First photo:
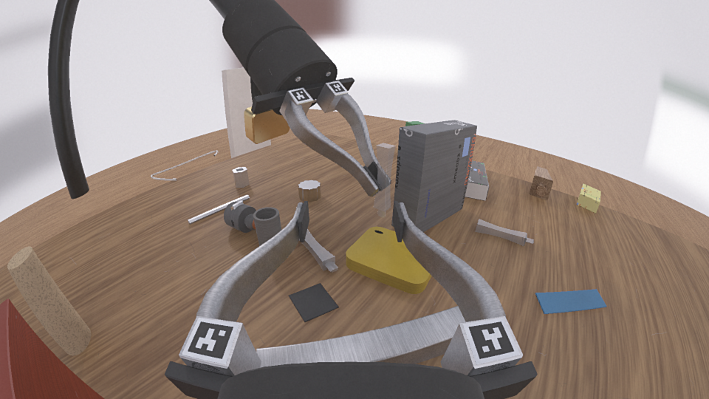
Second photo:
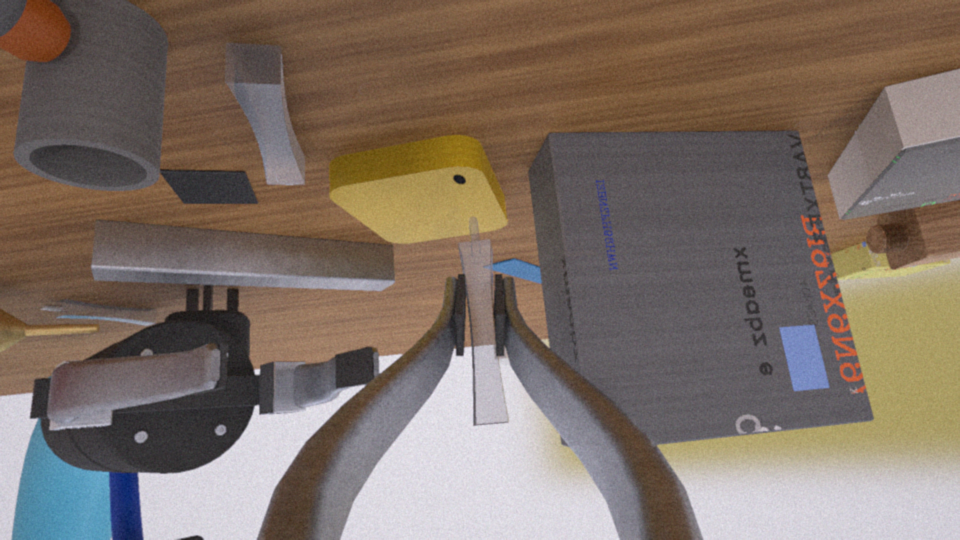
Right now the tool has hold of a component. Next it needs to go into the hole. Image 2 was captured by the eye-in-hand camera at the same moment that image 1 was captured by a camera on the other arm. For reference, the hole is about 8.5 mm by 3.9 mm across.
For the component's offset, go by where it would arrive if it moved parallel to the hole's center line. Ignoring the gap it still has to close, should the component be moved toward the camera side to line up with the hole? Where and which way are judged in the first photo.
Yes

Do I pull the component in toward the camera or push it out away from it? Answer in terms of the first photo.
Pull it in toward the camera, 3.0 mm.

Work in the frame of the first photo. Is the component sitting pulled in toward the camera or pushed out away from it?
Pushed out away from the camera, 3.0 mm.

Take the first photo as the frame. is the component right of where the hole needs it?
yes

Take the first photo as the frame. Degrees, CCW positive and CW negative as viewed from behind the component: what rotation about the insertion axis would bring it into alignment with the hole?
7°
